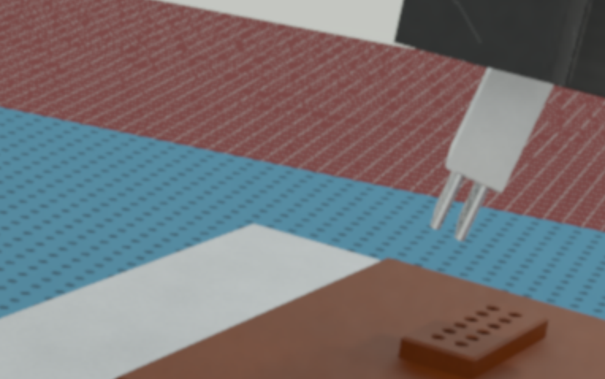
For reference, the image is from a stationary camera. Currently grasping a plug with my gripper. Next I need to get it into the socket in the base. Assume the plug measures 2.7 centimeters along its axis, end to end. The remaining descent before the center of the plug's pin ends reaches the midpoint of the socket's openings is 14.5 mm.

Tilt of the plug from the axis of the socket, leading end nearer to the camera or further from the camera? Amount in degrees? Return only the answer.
Nearer, 7 deg
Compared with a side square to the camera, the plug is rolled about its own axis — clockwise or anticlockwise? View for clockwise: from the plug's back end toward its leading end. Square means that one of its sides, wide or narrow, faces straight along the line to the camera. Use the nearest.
Anticlockwise
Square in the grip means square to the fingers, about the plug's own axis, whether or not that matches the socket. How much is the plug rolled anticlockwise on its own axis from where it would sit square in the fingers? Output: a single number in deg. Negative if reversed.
18
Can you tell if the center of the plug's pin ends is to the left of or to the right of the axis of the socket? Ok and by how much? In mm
Left, 6 mm
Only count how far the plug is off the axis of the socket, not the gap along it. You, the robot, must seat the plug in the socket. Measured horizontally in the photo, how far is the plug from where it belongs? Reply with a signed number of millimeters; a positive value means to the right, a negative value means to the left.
-6 mm
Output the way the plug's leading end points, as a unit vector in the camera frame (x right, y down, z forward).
[-0.41, 0.87, 0.27]
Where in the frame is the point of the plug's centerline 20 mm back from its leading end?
(514, 86)
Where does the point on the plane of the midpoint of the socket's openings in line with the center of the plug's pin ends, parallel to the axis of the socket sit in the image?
(433, 325)
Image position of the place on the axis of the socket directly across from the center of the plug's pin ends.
(493, 224)
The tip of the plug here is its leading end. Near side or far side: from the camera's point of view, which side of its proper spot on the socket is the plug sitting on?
Near side
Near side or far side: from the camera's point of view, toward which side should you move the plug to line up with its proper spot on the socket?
Far side
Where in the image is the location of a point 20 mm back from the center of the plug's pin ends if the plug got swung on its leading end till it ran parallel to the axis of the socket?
(472, 76)
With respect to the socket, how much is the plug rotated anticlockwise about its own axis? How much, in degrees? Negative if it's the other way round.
22
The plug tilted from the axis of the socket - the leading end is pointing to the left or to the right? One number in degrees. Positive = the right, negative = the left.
-16
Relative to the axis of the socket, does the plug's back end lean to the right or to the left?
Right
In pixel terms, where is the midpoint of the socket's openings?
(477, 325)
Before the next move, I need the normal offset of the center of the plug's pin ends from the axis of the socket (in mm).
7 mm
